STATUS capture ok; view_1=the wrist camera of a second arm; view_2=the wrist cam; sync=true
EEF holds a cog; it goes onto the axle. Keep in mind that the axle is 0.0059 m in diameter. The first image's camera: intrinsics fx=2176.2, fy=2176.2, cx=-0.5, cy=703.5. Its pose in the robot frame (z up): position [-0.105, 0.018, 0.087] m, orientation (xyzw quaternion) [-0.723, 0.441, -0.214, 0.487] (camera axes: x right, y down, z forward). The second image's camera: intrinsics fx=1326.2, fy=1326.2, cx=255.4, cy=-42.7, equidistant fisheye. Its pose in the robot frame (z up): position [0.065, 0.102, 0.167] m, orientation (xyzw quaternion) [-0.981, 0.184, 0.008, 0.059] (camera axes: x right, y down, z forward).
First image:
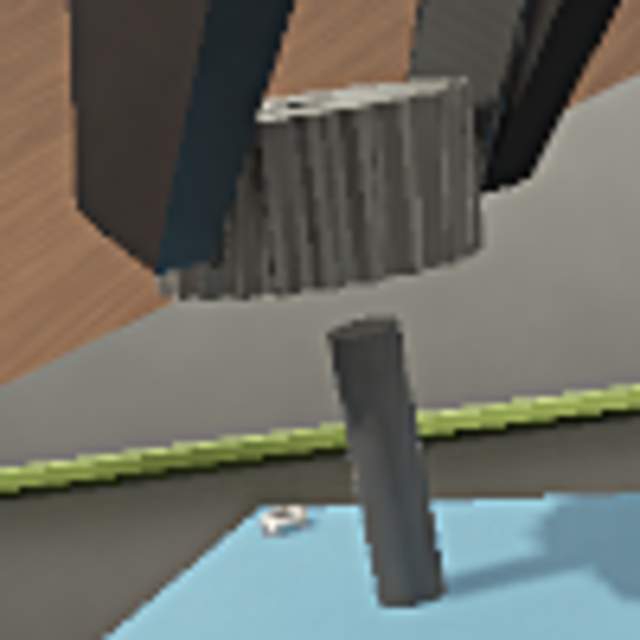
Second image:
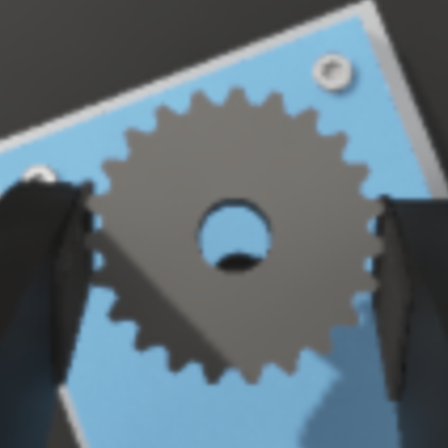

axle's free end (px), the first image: [363, 327]
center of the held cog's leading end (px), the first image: [318, 268]
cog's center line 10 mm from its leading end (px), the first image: [304, 143]
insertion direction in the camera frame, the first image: [0.24, 0.90, 0.36]
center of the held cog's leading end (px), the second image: [234, 240]
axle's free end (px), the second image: [238, 281]
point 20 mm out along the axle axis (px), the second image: [214, 280]
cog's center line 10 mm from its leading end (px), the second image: [234, 236]
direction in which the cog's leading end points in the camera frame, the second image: [-0.02, 0.24, 0.97]
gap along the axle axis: 4.8 mm
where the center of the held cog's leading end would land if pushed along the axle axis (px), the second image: [239, 241]
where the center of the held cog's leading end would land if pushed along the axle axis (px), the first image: [329, 325]
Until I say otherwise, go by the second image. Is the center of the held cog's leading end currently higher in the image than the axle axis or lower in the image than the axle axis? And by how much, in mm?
4.0 mm higher
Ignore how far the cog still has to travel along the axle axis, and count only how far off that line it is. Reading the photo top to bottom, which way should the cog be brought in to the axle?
Toward the bottom
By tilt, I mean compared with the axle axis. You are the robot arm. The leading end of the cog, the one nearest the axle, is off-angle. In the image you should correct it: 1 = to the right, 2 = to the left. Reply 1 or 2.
1
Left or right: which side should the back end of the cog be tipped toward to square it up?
Left
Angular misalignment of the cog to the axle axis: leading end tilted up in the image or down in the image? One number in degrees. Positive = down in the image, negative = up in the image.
0
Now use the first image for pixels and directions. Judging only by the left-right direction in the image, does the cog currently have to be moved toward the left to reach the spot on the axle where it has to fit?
No
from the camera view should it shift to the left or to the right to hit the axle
to the right
